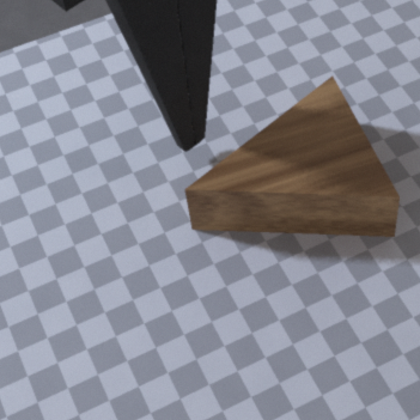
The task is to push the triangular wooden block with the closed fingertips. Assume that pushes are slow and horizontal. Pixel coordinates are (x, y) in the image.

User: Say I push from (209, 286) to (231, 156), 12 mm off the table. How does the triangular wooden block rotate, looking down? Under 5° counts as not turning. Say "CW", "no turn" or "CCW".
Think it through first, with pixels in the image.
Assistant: In the image, it goes mostly up.
The center of mass is at (306, 172). Projected to the push's height, it's at (306, 177).
The push's line passes left of the center of mass.
Pushing up, left of the center of mass, turns it clockwise.
Answer: CW
